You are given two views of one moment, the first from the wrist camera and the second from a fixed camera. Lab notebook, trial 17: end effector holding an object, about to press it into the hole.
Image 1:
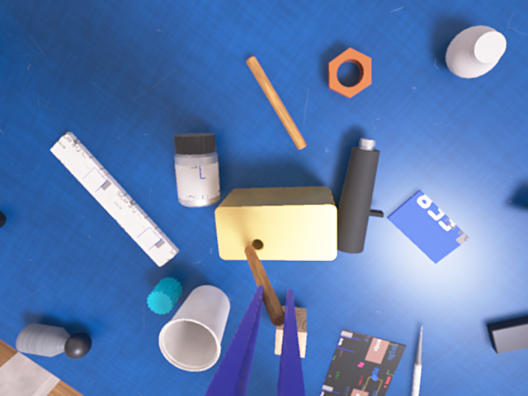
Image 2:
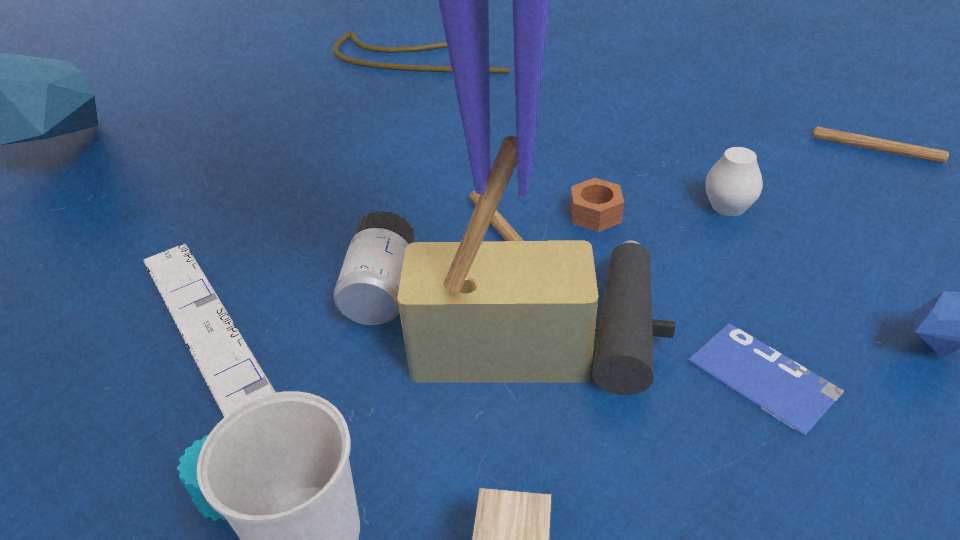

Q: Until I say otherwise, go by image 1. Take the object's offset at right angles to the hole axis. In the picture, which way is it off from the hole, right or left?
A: left
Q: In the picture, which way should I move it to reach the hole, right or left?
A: right
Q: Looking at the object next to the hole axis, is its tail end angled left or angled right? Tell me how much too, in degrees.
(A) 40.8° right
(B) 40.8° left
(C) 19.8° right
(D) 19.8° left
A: C
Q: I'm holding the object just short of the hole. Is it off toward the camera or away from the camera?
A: It's off away from the camera.
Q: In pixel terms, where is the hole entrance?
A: (257, 245)
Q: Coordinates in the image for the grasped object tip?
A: (249, 249)
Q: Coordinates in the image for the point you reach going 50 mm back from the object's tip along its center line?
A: (268, 294)
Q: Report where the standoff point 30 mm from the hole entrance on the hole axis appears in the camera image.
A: (249, 268)
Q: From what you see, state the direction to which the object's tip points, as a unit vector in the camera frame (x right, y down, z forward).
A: [-0.23, -0.29, 0.93]
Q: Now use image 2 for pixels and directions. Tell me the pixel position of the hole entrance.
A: (465, 285)
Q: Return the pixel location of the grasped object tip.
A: (451, 287)
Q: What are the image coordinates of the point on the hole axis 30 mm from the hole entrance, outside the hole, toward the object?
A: (461, 224)
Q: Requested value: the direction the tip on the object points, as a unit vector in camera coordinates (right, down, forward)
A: [-0.31, 0.68, 0.67]
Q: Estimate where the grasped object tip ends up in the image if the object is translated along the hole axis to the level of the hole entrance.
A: (451, 290)
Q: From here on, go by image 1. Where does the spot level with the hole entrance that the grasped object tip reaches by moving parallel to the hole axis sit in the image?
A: (249, 248)
